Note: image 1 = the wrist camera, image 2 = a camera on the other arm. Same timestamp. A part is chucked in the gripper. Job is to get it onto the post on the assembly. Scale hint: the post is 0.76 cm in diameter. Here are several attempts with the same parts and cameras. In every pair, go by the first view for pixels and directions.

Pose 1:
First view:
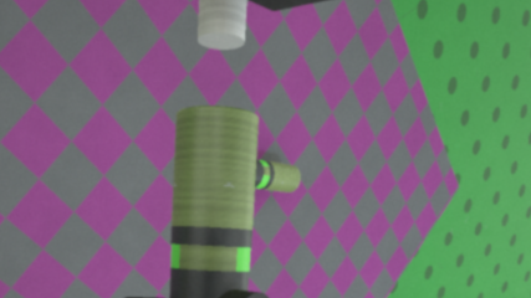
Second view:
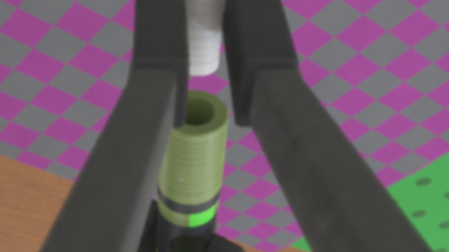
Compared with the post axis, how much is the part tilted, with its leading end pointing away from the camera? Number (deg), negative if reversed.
0
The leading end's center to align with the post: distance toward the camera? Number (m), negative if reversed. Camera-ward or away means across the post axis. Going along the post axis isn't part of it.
0.000
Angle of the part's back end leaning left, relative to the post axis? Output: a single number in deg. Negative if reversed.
0

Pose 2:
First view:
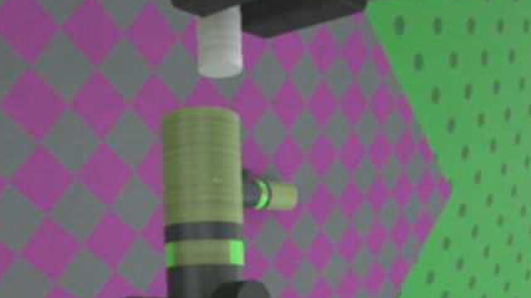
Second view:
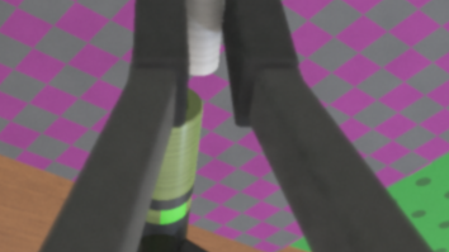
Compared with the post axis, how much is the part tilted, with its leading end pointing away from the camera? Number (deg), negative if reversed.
3
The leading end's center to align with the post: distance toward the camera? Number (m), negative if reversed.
-0.003
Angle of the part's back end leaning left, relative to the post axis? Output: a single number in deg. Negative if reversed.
0

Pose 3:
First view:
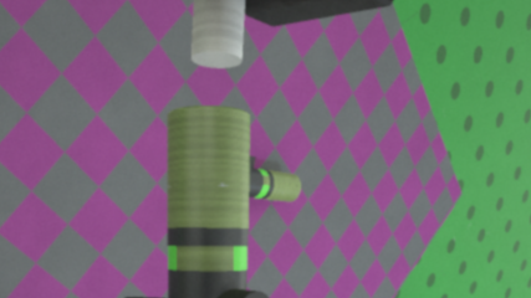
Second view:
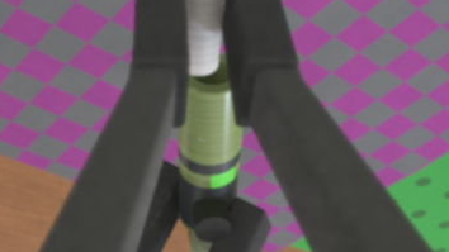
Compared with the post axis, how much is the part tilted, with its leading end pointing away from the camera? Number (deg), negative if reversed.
-1
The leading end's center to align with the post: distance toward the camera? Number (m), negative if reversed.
0.007
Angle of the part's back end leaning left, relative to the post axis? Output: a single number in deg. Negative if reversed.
-2

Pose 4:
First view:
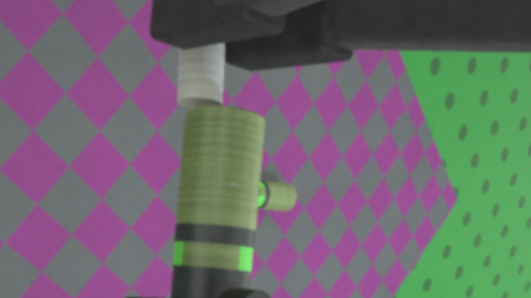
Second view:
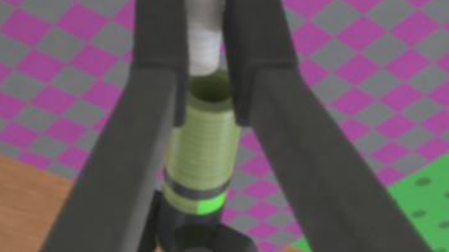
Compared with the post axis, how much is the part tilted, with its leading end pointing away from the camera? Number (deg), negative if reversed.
3
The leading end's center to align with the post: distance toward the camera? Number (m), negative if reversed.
-0.002
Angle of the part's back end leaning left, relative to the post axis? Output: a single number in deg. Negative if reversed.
2

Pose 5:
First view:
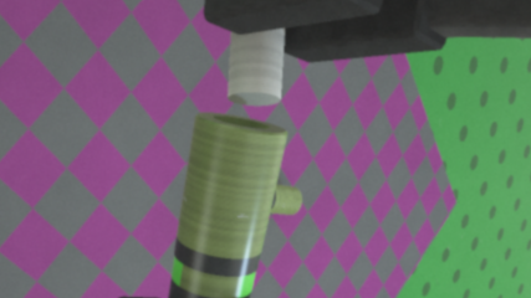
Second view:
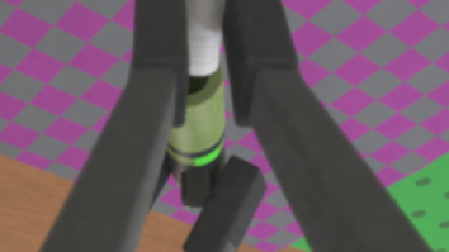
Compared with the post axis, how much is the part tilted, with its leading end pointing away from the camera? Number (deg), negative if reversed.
-19
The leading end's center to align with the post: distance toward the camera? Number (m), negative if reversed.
-0.001
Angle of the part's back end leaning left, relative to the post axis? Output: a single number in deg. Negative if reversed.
8

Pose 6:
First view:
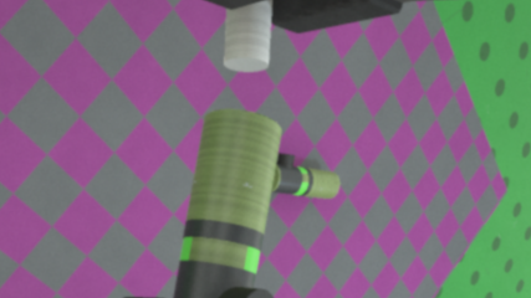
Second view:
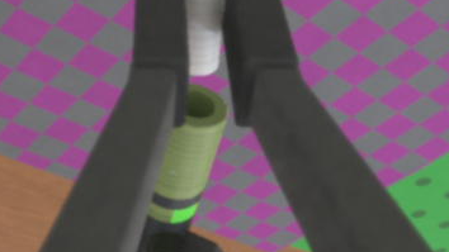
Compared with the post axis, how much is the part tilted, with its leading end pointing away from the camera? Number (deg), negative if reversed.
8
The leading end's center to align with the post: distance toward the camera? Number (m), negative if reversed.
0.000
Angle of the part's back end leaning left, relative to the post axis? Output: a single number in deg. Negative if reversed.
7
